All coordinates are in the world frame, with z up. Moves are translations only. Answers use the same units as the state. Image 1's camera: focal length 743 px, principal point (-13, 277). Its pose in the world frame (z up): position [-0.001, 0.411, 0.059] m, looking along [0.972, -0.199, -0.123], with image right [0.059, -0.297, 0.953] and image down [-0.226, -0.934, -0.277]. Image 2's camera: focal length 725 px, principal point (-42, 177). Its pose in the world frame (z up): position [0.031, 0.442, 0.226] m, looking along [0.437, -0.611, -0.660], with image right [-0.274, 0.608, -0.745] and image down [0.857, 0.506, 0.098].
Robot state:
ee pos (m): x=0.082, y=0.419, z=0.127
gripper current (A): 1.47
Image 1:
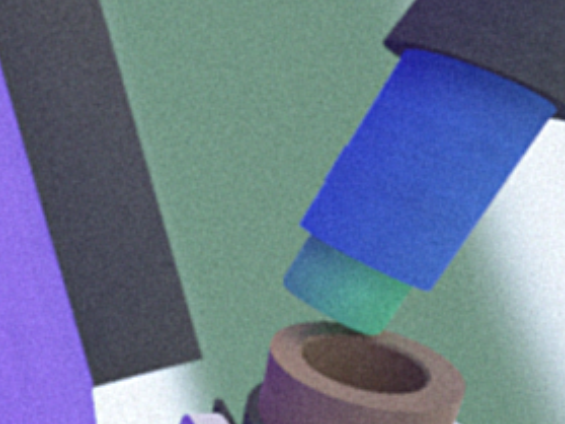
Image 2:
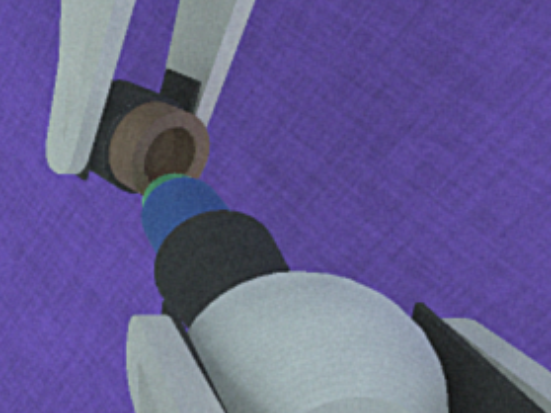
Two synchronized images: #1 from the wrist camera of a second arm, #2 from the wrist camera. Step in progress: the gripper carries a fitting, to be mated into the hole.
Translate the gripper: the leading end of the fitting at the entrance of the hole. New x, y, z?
x=0.074, y=0.415, z=0.127
